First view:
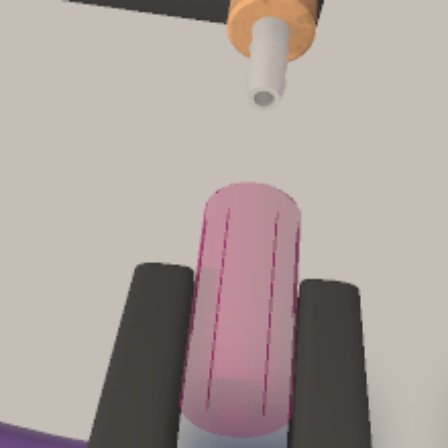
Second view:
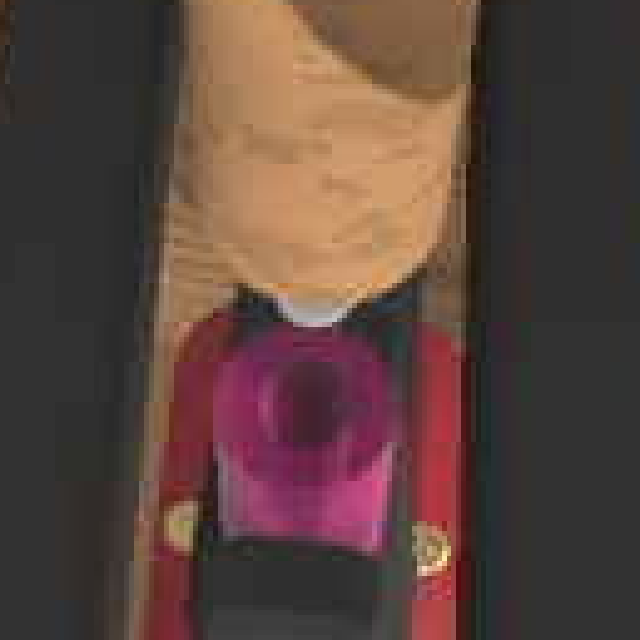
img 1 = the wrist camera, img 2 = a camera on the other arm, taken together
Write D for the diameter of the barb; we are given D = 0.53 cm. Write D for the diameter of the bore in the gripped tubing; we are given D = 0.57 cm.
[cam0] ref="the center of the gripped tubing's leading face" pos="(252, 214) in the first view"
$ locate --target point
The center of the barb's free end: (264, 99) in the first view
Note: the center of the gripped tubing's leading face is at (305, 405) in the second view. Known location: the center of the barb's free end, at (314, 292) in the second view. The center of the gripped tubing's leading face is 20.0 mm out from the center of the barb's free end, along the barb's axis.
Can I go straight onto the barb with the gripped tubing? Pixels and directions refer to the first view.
Yes. It's lined up and straight, so slide it straight on.
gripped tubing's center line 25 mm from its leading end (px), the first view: (236, 396)
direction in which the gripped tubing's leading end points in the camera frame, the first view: [0.01, -0.57, 0.82]
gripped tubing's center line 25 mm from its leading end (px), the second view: (302, 512)
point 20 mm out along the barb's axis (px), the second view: (309, 405)
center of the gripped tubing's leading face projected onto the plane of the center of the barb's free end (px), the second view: (311, 292)
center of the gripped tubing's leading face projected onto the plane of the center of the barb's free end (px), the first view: (263, 100)
